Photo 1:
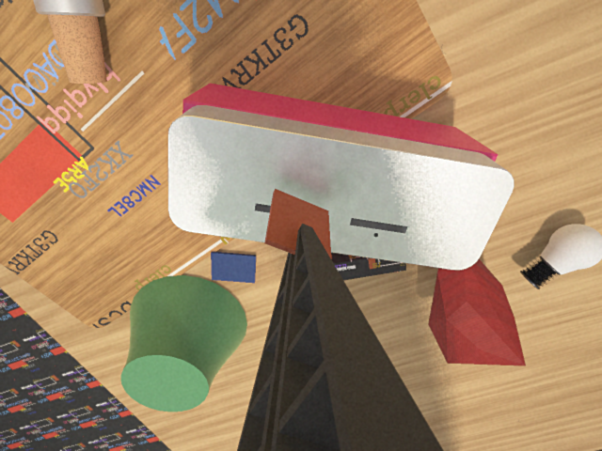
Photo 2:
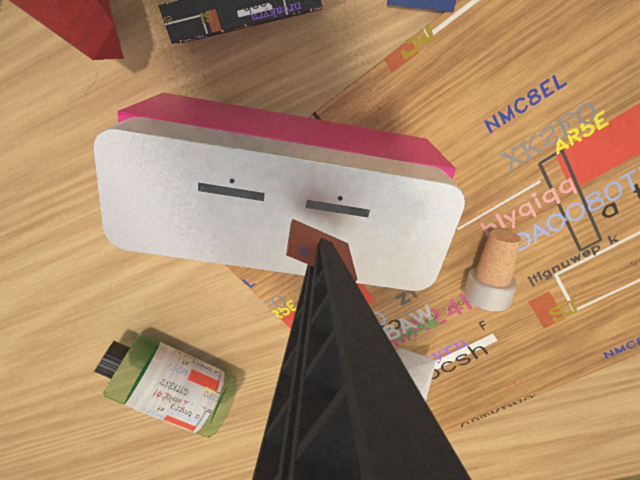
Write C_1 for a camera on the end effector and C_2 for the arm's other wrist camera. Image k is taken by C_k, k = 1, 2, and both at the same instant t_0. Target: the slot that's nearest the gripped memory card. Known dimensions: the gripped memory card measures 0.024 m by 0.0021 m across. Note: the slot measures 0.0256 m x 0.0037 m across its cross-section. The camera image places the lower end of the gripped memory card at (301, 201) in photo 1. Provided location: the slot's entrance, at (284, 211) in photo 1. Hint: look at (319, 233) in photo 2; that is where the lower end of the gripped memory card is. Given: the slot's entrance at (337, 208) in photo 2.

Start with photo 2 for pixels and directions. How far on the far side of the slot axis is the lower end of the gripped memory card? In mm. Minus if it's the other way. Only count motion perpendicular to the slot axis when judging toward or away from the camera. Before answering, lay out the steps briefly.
Photo 2: leading end at (319, 233), slot at (337, 208)
Photo 1: leading end at (301, 201), slot at (284, 211)
Let g be the gap along the axis, d the offset away from photo 2's camera, and s the offset to the right in photo 2
s ≈ -7.7 mm
In photo 2 it looks 8.7 mm out along the axis: 0.41 g + 0.91 d + 0.06 s = 8.7
In photo 1 it looks -4.7 mm out along the axis: 0.45 g - 0.88 d + 0.14 s = -4.7
Solving: g = 6.2 mm, d = 7.3 mm
=> +7.3
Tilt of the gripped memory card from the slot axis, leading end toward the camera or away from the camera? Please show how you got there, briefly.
If it were straight, the gripped memory card would be seen about 28° from end-on
It's seen about 20° from end-on
Its rear end leans 28 - 20 = 8° toward the camera, so its leading end points away from the camera
=> away
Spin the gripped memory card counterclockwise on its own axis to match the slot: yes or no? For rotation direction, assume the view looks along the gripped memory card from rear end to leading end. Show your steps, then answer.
Across its leading end, its midline runs from (291, 220) to (346, 245)
Matched to the slot, that would run from (289, 228) to (349, 237)
So it's rolled about 16° clockwise
=> yes
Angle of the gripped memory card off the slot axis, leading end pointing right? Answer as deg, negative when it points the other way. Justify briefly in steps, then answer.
Leading end at (319, 233)
10 mm back along its center line: (320, 242)
If it were straight, that would be at (319, 245)
The difference has a component of 1.0 px right
At about 2.71 px/mm, that's 1.0 / 2.71 = 0.4 mm
Its rear end leans asin(0.4 / 10) = 2° that way, so its leading end points left
=> -2
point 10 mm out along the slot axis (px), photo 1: (283, 222)
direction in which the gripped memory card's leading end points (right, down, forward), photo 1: [0.03, -0.61, 0.80]
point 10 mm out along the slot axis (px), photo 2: (339, 219)
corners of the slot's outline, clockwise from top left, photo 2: (306, 199), (370, 209), (368, 217), (305, 207)
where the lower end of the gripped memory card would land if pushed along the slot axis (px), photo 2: (319, 225)
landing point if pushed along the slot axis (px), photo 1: (301, 195)
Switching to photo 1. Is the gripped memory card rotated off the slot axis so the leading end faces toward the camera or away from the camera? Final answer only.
toward
